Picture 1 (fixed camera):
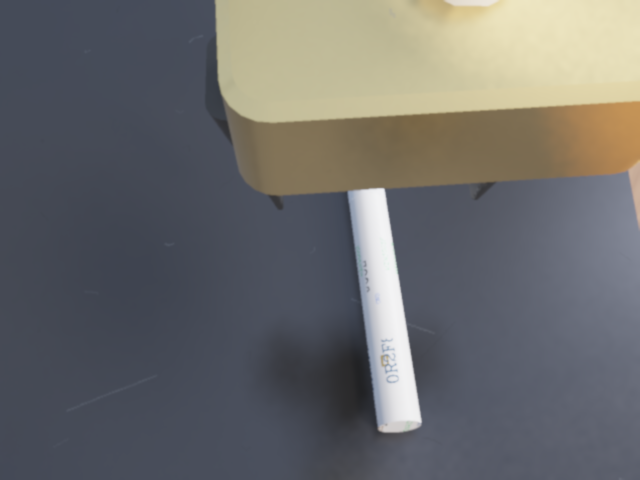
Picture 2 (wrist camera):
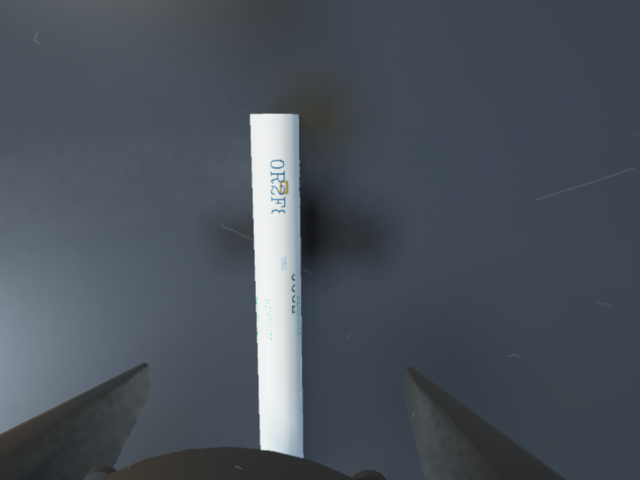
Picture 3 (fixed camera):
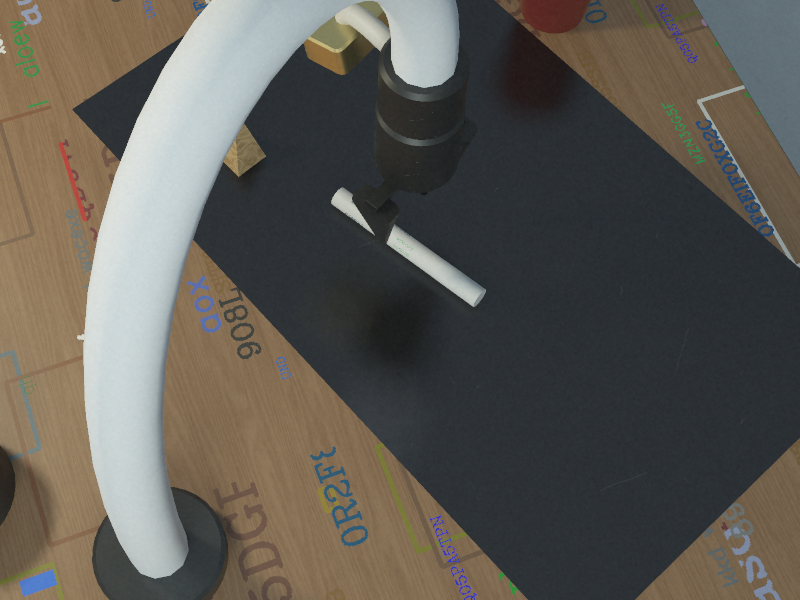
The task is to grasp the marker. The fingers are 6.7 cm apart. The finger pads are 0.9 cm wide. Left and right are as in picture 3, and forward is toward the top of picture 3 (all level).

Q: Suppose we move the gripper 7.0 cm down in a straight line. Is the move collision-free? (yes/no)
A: no
